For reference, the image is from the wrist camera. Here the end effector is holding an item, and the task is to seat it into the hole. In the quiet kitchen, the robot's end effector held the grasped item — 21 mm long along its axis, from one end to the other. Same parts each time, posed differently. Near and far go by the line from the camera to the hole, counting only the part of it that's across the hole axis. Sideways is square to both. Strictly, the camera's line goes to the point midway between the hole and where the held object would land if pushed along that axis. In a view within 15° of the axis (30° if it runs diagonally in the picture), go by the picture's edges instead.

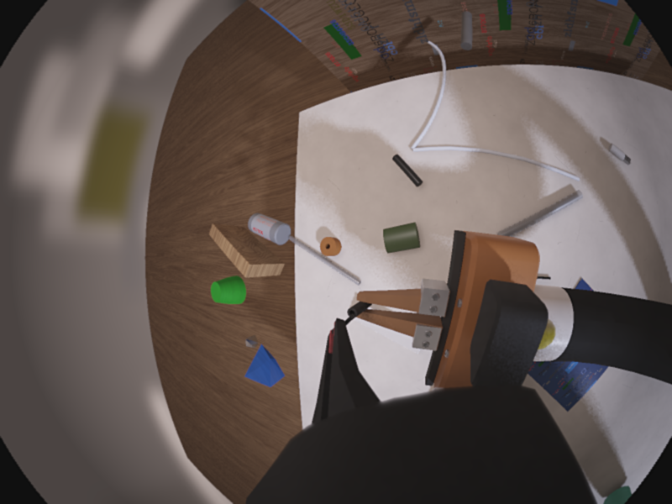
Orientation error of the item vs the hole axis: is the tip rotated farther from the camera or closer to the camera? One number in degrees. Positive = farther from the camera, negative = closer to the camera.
-7
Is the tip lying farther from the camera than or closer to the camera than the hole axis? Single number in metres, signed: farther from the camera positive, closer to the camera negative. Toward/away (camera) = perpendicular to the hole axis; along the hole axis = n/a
-0.0009
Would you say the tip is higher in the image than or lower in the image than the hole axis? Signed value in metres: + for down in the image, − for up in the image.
+0.0018
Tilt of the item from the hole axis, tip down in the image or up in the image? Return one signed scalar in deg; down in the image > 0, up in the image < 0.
-5

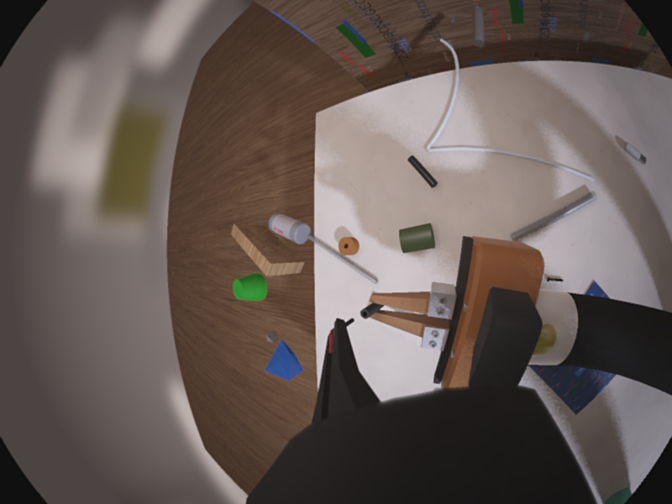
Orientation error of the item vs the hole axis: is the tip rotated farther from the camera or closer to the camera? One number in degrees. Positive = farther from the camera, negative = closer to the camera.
+5
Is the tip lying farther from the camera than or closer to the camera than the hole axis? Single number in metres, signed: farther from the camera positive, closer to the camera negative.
-0.0010
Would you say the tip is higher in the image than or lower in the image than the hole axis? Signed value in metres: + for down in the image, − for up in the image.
-0.0012

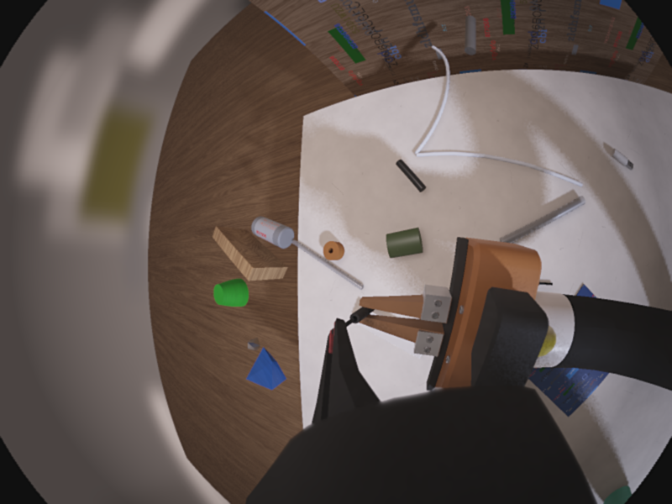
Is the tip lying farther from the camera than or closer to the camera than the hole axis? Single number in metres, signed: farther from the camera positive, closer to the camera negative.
0.0000
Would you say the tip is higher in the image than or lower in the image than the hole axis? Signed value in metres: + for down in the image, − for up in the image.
+0.0001
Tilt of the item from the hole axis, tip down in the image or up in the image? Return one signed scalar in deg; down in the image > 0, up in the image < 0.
0

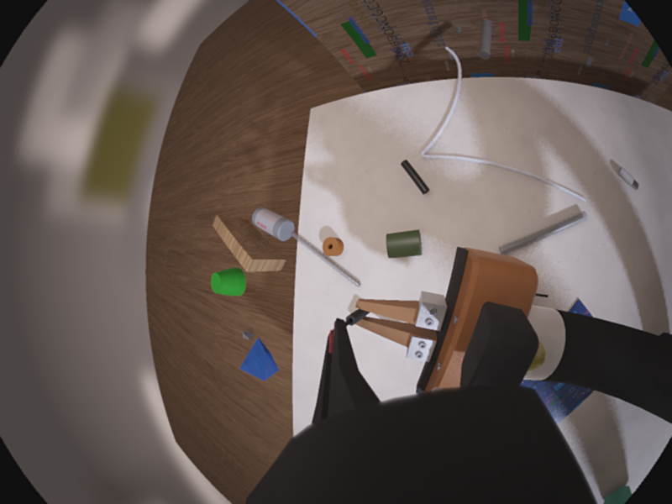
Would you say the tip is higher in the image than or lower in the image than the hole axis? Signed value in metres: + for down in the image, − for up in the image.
+0.0001

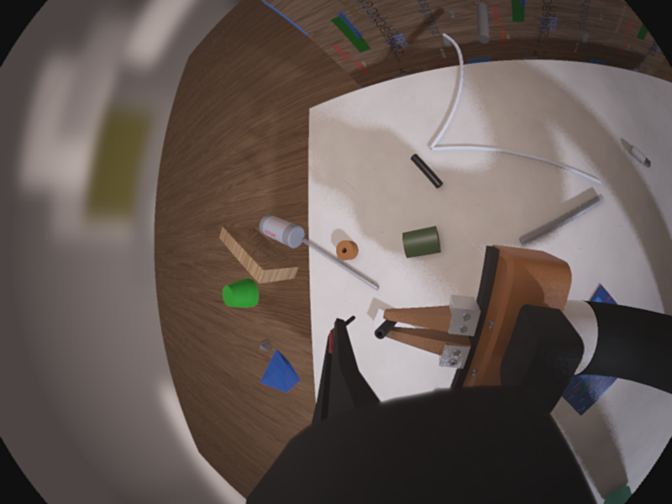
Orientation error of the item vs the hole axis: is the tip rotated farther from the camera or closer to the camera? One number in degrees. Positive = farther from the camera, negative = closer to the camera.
-3
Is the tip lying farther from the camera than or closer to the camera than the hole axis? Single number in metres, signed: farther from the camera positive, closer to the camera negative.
+0.0056
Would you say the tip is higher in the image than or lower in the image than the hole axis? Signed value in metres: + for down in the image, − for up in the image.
-0.0183
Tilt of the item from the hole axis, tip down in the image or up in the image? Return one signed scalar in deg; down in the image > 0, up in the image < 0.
-1

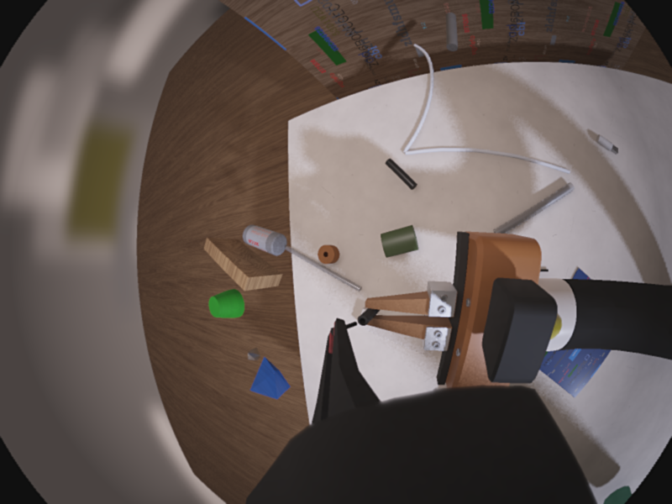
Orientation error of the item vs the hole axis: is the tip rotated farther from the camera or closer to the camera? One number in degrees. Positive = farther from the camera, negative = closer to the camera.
-3
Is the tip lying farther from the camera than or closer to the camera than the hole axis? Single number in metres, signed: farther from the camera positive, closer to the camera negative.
+0.0022
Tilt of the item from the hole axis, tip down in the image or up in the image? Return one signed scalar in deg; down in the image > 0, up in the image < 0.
+14
